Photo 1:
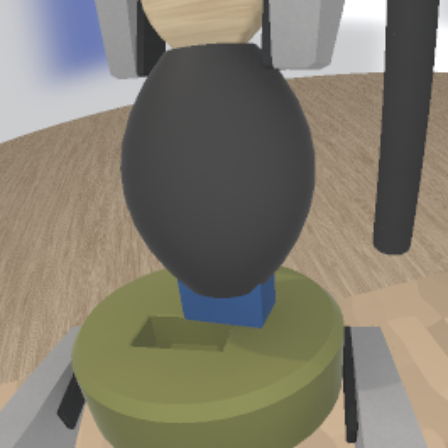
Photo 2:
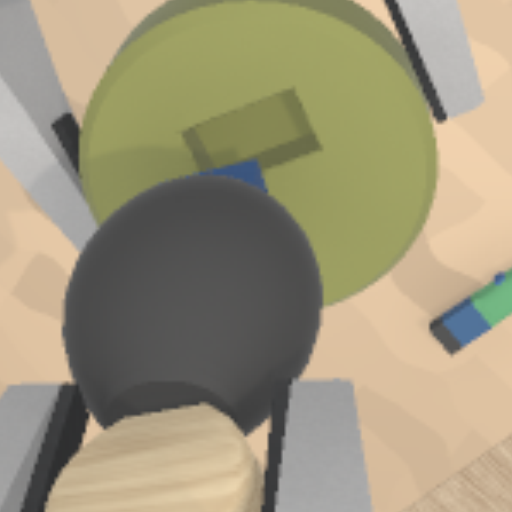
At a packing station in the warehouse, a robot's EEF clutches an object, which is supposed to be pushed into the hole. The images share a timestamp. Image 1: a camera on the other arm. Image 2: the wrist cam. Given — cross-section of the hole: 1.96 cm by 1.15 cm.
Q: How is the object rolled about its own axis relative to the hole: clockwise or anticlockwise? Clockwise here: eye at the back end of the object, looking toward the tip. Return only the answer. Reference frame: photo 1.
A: Clockwise
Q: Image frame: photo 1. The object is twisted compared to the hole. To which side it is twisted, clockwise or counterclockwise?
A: Clockwise
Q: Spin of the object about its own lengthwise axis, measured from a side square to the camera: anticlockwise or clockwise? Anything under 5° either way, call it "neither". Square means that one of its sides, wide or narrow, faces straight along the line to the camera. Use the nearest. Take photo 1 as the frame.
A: Clockwise
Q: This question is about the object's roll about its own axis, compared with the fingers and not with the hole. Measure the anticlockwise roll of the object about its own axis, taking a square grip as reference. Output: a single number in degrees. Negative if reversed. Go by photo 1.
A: 11
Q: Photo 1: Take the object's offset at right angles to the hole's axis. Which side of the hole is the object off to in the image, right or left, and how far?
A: Right, 10 mm
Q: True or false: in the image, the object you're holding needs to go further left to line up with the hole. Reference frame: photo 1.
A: True
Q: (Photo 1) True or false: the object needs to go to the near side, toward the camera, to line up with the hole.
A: True
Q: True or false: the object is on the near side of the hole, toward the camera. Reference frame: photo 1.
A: False
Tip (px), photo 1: (230, 312)
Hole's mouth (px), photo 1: (182, 331)
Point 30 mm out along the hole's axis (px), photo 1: (159, 185)
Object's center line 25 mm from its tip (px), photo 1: (218, 195)
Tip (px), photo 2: (215, 193)
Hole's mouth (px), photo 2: (250, 141)
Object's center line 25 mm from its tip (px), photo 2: (196, 284)
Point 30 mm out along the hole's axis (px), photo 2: (232, 248)
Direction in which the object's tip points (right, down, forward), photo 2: [-0.06, -0.60, 0.80]
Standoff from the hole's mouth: 1 mm
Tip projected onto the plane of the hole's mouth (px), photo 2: (216, 189)
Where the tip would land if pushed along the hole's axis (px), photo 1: (231, 317)
